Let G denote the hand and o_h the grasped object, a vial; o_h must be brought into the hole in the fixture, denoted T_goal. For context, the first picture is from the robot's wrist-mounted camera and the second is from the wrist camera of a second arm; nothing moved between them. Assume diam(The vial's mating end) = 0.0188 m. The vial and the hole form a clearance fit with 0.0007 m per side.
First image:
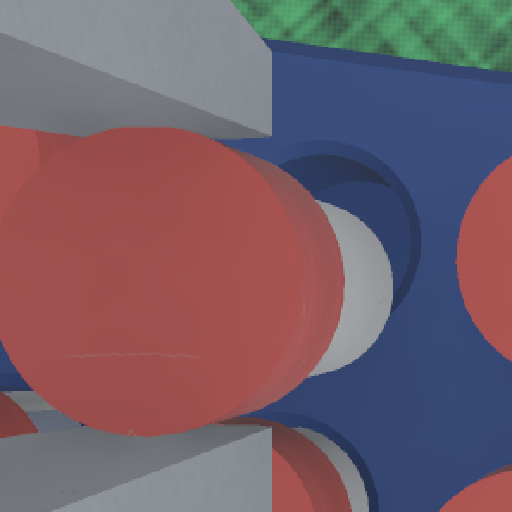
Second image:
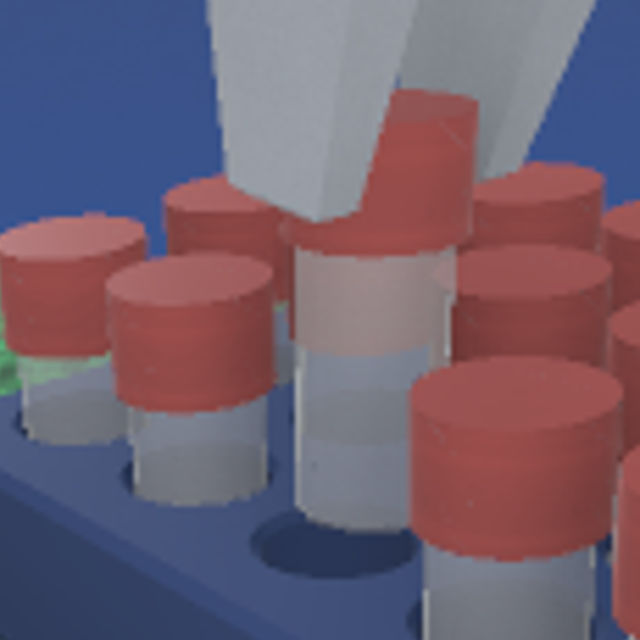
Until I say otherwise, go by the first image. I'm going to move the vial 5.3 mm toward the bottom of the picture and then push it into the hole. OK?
Not yet. That move goes the wrong way. Swing the vial's tail end 3° toward the top of the picture, pivoting on its tip. Shift the vial 5.3 mm toward the top of the picture. Then slide it straight in.
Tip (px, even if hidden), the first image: (308, 288)
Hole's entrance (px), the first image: (318, 242)
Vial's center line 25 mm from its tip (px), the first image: (244, 285)
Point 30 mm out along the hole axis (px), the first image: (241, 208)
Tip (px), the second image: (367, 507)
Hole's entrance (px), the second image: (338, 539)
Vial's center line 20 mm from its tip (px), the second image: (372, 357)
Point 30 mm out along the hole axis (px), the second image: (334, 314)
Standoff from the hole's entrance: 2.7 mm
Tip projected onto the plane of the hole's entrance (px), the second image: (367, 526)
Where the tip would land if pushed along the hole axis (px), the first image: (314, 289)

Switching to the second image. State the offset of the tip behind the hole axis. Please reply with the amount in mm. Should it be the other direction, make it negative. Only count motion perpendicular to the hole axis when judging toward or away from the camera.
3.7

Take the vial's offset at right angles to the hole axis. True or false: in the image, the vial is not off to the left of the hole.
True
